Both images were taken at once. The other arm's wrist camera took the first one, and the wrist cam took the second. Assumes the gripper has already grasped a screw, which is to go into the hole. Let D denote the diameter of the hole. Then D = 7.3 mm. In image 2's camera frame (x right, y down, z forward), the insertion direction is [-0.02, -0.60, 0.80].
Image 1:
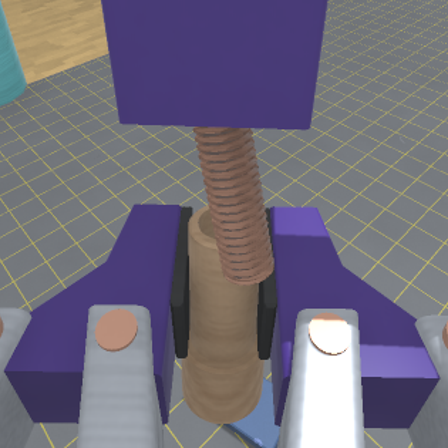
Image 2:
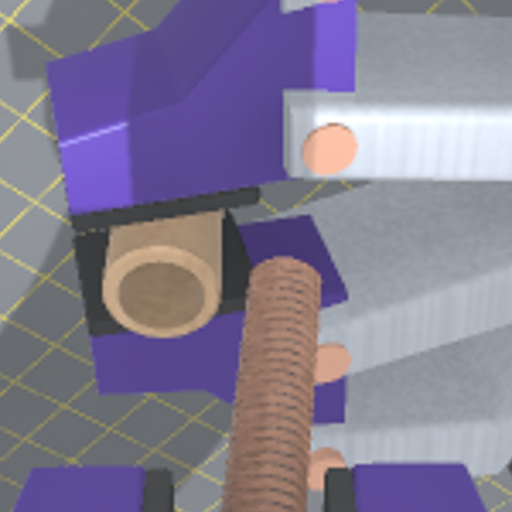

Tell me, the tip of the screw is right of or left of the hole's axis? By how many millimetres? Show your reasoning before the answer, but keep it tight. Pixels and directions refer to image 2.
Tip at (285, 279), hole at (161, 296)
Gap along the axis ≈ 1.6 mm
Pushed straight in, it lands at (285, 267)
Its miss has a component of 123.0 px right
Scale that way ≈ 12.16 px/mm
Offset = 123.0 / 12.16 = 10.1 mm
Final answer: 10.1 mm right

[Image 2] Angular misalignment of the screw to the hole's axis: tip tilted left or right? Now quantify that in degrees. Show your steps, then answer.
Tip at (285, 279)
20 mm back along its center line: (264, 502)
If it were straight, that would be at (295, 470)
The difference has a component of 28.2 px left
At about 14.85 px/mm, that's 28.2 / 14.85 = 1.9 mm
Its rear end leans asin(1.9 / 20) = 5° that way, so its tip points right
Final answer: 5 deg right

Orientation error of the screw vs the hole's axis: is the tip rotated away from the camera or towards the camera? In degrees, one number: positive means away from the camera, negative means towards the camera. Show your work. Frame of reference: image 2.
Tip at (285, 279)
20 mm back along its center line: (264, 502)
If it were straight, that would be at (295, 470)
The difference has a component of 38.3 px away from the camera
At about 9.93 px/mm, that's 38.3 / 9.93 = 3.9 mm
Its rear end leans asin(3.9 / 20) = 11° that way, so its tip points towards the camera
Final answer: -11

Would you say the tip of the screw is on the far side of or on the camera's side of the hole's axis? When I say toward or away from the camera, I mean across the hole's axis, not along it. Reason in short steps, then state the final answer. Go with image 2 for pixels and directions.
Image 2: tip at (285, 279), hole at (161, 296)
Image 1: tip at (248, 269), hole at (225, 222)
Let g be the gap along the axis, d the offset away from image 2's camera, and s the offset to the right in image 2
s ≈ 10.1 mm
In image 2 it looks -2.2 mm out along the axis: 0.64 g + 0.76 d - 0.06 s = -2.2
In image 1 it looks 2.7 mm across the axis (right is positive): -1.0 d - 0.06 s = 2.7
Solving: g = 1.4 mm, d = -3.3 mm
Final answer: camera's side
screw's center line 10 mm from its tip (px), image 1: (233, 189)
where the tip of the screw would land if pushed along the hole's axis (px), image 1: (248, 280)

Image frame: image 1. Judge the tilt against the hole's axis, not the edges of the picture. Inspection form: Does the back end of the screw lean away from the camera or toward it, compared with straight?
The back end leans 6° away from the camera.

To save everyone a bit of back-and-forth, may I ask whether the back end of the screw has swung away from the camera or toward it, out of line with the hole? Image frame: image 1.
Away
